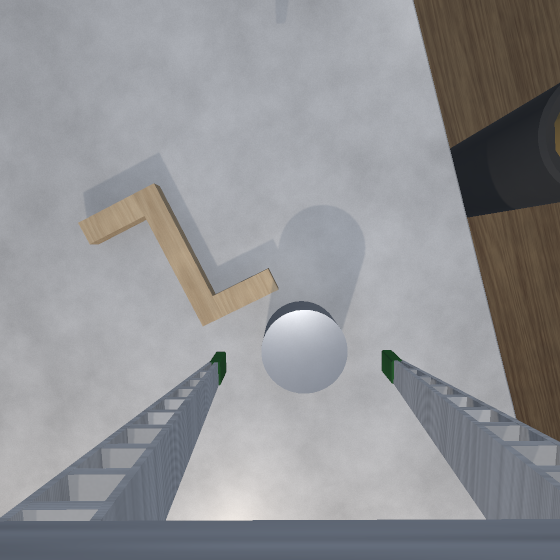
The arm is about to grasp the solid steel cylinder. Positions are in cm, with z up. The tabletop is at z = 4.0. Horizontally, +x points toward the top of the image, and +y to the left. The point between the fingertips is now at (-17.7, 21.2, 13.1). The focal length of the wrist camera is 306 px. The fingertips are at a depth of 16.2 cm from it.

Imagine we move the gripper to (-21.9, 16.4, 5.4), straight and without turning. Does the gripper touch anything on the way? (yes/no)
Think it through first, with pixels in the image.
Path of the gripper's tip: (303, 361) to (356, 376)
Height above the table: 9.1 cm to 1.4 cm
After 7.2 cm, a finger hits the solid steel cylinder at (281, 381).
Answer: yes
